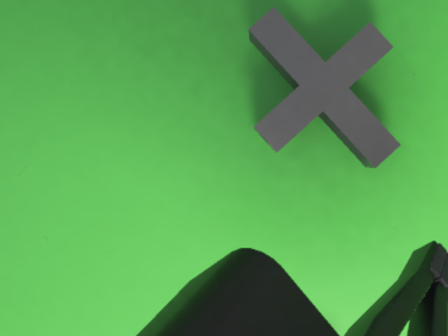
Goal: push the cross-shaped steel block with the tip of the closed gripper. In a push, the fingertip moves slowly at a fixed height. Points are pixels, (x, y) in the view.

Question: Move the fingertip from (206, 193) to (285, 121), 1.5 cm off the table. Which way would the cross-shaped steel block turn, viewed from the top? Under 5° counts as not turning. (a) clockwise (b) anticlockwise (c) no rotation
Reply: c
